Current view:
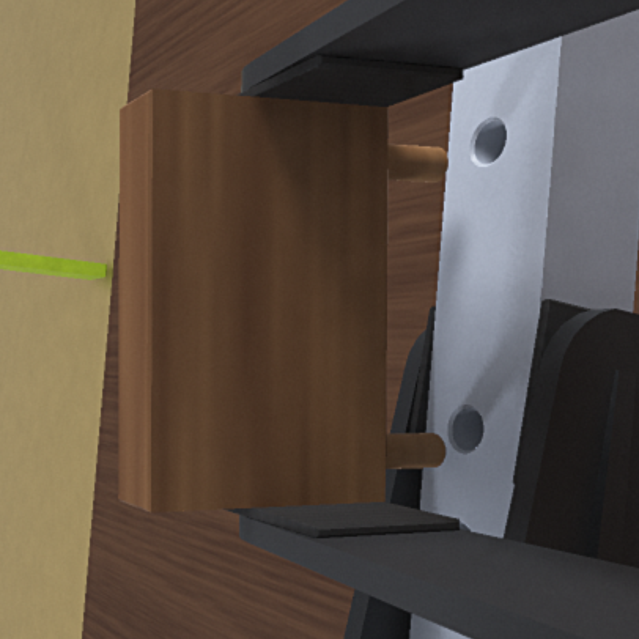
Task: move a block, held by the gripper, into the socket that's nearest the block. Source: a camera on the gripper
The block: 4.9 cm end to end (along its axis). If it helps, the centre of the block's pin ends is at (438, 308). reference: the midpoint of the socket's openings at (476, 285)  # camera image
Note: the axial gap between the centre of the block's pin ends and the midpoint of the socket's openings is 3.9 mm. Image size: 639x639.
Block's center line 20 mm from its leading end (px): (321, 306)
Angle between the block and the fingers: 90.0°
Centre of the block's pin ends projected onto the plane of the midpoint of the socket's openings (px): (459, 310)
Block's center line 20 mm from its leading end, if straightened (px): (321, 294)

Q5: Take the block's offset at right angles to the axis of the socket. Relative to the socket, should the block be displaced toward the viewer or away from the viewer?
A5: Toward the viewer

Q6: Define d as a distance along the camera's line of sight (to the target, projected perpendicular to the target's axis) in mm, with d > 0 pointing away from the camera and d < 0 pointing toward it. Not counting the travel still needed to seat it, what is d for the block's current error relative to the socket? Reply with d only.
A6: 2

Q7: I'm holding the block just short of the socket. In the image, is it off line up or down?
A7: down

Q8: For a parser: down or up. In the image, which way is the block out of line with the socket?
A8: down

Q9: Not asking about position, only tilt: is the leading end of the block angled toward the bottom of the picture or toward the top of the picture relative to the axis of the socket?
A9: Up

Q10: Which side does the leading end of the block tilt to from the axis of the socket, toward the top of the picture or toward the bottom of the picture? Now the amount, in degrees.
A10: 4.7° up
